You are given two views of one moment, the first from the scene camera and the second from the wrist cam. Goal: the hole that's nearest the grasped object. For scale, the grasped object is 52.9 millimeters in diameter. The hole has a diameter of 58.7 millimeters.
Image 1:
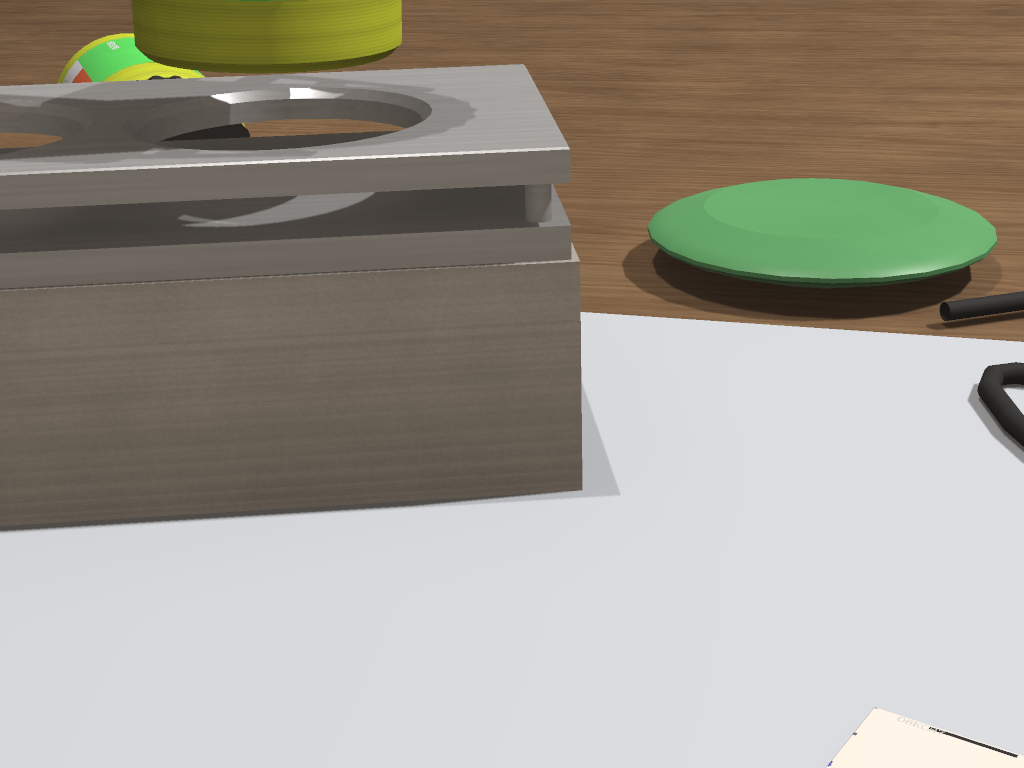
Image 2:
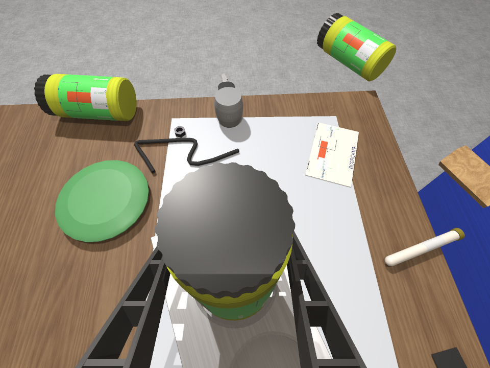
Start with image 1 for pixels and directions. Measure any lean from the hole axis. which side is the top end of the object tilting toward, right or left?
right
